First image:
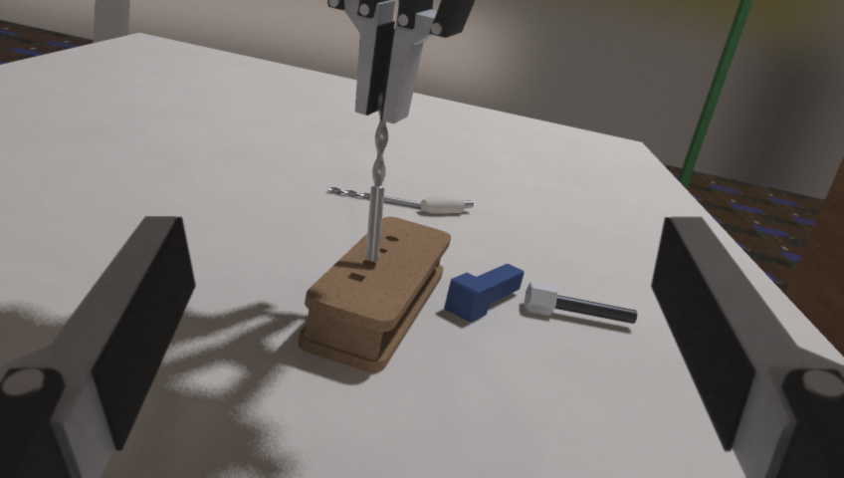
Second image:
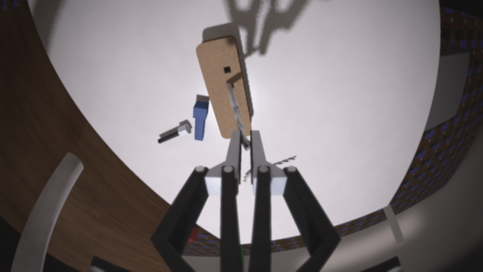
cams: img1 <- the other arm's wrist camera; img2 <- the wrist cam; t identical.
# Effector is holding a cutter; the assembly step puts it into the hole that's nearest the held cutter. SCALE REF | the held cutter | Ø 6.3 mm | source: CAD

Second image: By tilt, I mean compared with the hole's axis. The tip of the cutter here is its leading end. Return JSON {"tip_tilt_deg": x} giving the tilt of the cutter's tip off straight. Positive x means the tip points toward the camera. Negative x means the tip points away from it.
{"tip_tilt_deg": 13}
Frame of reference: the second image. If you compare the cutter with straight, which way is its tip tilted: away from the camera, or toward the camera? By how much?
Toward the camera, 13 degrees
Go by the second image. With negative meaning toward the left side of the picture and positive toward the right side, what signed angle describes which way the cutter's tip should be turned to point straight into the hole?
+17°
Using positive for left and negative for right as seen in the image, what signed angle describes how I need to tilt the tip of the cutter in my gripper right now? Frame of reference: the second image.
-17°
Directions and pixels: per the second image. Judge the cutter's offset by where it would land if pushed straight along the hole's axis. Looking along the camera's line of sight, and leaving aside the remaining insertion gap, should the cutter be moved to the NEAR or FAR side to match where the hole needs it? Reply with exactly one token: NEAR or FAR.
FAR
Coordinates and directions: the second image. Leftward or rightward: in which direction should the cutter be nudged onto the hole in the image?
Rightward
